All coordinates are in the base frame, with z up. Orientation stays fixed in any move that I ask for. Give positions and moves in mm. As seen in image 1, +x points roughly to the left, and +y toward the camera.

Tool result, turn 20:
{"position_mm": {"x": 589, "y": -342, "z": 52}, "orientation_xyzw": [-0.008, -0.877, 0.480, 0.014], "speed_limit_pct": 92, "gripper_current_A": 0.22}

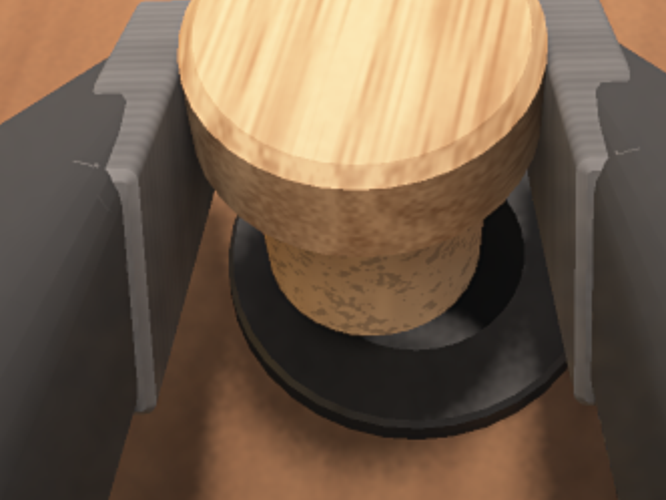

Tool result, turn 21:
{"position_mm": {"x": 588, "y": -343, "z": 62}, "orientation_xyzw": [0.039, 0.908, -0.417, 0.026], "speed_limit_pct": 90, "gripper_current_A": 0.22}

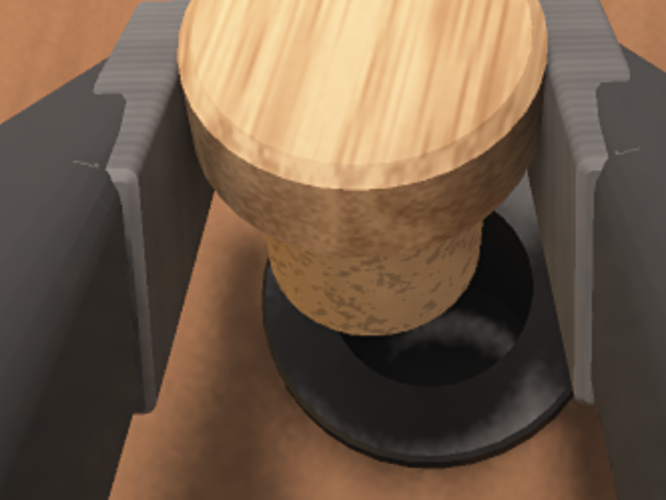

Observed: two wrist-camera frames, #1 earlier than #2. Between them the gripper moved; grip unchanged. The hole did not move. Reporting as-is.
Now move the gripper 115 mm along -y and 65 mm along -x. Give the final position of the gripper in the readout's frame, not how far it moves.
{"x": 523, "y": -458, "z": 62}
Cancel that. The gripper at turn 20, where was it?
{"x": 589, "y": -342, "z": 52}
